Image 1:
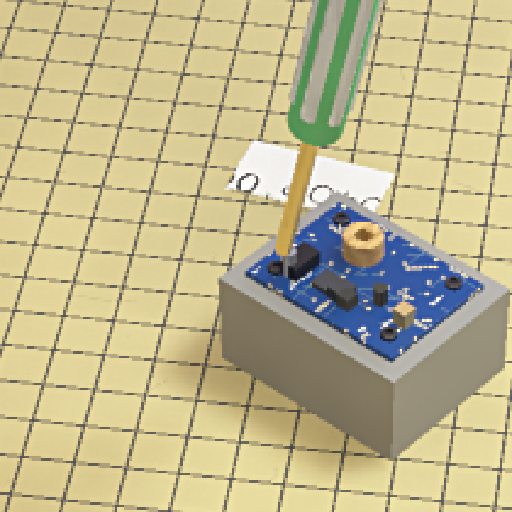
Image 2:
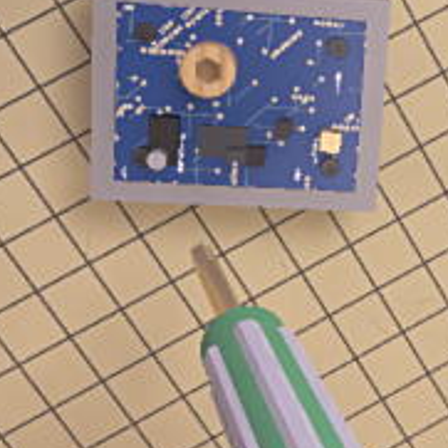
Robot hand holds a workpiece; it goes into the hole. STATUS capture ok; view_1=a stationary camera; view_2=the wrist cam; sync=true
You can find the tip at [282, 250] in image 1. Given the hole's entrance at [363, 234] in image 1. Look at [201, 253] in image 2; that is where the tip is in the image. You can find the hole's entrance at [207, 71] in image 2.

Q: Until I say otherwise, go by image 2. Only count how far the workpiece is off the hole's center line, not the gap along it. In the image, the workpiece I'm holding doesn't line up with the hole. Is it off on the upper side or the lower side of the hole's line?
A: lower
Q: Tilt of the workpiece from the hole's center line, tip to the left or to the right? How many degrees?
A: 14° left
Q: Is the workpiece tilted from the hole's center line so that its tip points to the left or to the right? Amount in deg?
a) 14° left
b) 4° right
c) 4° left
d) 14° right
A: a
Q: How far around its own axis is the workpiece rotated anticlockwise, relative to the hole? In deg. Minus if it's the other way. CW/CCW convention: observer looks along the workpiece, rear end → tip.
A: 5
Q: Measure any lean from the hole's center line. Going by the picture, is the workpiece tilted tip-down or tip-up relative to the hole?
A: tip-up
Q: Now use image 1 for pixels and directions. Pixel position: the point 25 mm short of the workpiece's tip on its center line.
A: [301, 179]
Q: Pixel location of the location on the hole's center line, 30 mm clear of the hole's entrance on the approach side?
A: [364, 135]
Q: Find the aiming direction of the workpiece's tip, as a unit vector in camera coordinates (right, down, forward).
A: [-0.22, 0.44, 0.87]
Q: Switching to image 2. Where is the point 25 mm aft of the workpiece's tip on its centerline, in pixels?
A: [223, 301]
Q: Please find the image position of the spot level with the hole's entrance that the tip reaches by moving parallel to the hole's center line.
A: [209, 228]
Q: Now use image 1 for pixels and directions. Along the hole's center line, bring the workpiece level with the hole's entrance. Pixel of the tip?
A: [283, 300]
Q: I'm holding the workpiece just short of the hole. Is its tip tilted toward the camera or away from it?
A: Away from the camera.
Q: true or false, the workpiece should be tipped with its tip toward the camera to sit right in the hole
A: true
